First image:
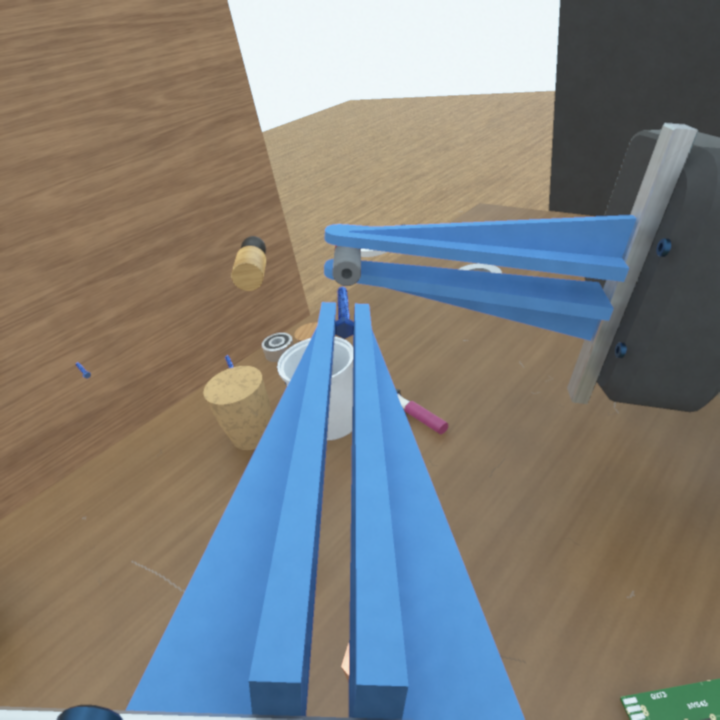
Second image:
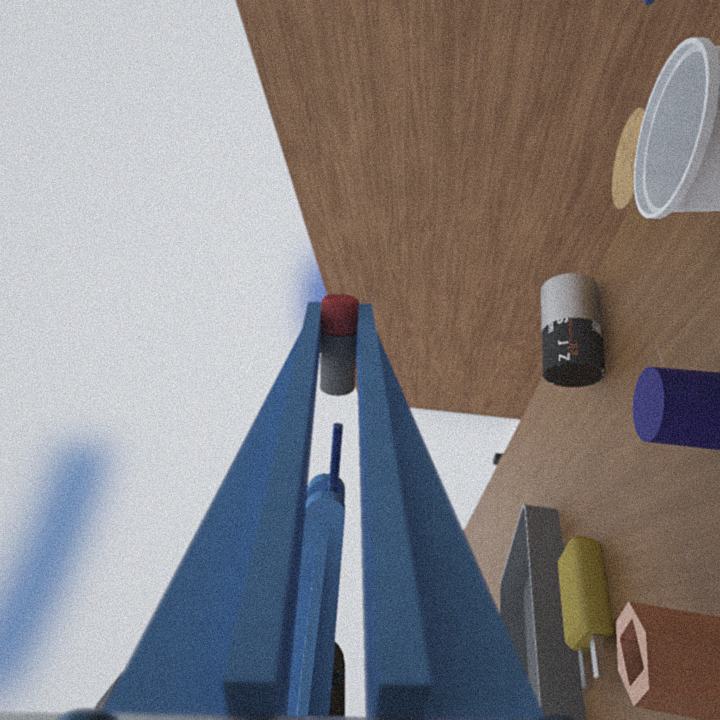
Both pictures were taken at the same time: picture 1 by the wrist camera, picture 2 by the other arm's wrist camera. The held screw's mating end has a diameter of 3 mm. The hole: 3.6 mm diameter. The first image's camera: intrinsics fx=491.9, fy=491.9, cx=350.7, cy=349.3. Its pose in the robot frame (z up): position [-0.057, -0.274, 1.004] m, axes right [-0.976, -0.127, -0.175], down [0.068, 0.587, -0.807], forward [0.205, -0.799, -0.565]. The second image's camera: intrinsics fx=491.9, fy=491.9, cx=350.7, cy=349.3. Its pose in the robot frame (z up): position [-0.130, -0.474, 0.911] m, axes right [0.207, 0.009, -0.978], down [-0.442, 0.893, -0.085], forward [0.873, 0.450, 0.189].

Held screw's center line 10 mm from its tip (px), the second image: [335, 458]
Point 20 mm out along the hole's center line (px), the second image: [334, 456]
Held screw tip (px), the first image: [342, 291]
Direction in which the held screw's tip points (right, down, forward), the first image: [-0.04, -0.53, 0.85]
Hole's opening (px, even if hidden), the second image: [337, 389]
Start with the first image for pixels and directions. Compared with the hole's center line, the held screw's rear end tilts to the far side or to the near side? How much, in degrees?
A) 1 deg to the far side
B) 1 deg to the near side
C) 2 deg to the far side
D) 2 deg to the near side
D
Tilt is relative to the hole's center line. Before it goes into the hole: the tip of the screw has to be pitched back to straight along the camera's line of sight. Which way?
Toward the lens
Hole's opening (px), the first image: [346, 273]
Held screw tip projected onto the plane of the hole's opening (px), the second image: [339, 387]
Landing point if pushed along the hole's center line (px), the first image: [343, 275]
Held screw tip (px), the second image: [338, 424]
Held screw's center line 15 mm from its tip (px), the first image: [343, 315]
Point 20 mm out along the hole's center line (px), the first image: [345, 304]
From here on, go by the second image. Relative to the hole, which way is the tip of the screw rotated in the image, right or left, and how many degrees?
Right, 2 degrees
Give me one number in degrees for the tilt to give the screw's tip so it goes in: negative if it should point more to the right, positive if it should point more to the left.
+2°
